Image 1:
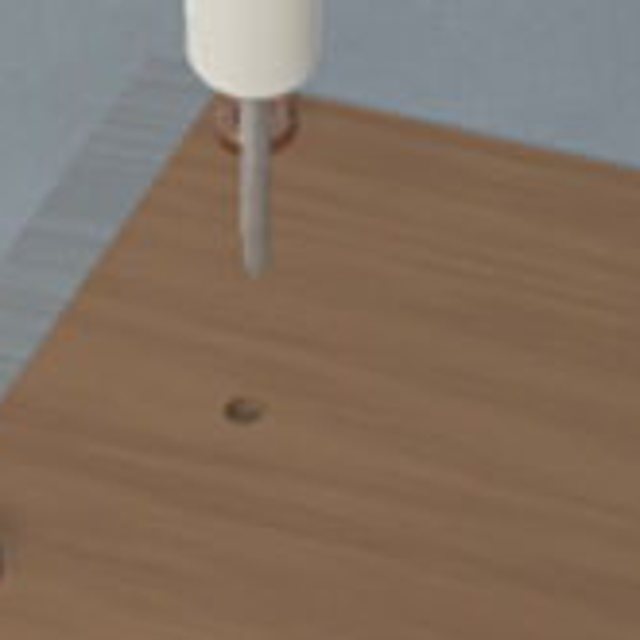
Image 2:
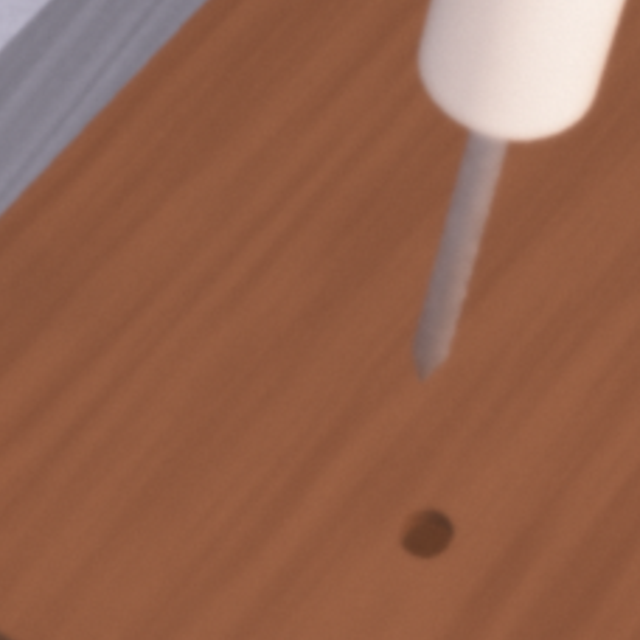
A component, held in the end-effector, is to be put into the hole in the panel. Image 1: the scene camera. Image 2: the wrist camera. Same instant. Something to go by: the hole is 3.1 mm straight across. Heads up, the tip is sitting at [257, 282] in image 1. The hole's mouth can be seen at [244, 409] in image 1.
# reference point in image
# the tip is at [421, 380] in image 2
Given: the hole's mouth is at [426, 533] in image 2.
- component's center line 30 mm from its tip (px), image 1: [253, 21]
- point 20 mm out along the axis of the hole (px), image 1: [211, 218]
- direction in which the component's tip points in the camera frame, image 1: [-0.10, 0.56, 0.82]
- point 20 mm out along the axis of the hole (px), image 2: [406, 357]
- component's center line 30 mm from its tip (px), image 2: [517, 32]
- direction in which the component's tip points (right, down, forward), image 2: [-0.20, 0.68, 0.71]
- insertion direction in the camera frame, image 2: [0.00, 0.63, 0.77]
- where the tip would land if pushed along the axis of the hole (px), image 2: [433, 494]
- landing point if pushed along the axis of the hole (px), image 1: [278, 406]
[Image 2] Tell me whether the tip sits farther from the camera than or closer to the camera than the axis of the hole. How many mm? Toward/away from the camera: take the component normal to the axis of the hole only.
farther, 2.4 mm
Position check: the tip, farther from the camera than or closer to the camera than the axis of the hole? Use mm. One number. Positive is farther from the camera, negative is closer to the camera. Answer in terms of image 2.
2.4
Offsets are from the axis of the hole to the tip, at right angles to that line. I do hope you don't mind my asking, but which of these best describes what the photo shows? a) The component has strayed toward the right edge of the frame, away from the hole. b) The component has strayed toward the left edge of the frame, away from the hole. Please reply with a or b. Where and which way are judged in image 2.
a
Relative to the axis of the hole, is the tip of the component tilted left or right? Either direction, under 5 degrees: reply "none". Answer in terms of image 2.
left
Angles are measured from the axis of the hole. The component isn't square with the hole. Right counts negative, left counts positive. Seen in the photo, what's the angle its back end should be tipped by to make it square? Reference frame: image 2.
12.3°
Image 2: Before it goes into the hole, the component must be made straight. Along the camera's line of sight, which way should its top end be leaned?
Toward the camera
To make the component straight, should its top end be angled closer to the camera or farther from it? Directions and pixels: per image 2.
It should be angled closer to the camera.
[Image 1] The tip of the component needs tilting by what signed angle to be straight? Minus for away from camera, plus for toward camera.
+11.7°
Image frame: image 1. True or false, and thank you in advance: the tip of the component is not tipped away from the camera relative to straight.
False
